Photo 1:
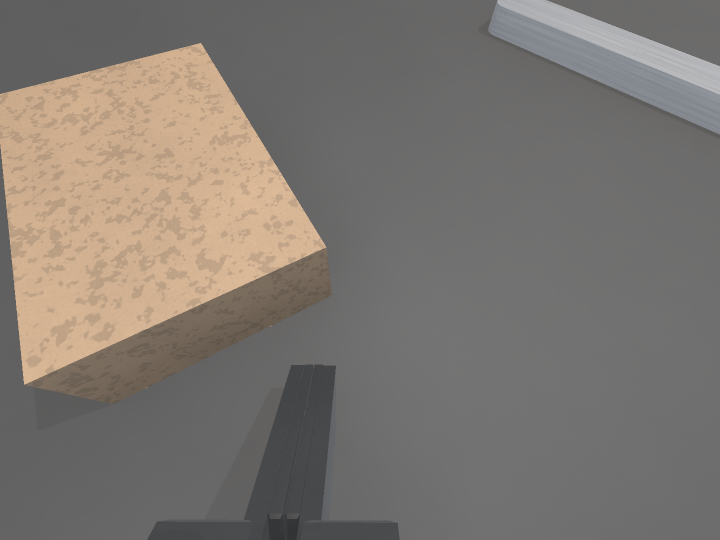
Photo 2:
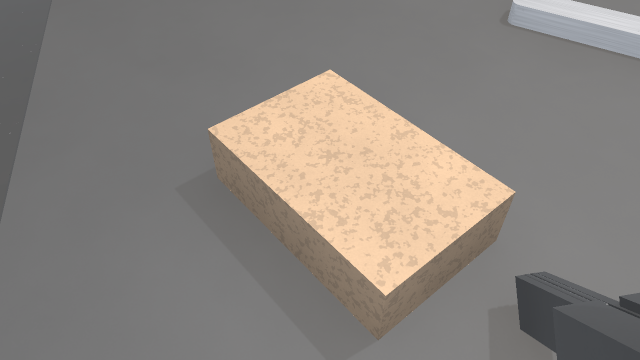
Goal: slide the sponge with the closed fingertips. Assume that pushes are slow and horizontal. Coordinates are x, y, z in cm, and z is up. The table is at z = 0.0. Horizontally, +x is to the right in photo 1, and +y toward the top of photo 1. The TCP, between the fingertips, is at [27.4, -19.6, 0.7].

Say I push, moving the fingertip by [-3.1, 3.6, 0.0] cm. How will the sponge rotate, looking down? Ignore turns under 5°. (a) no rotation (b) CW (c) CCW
a
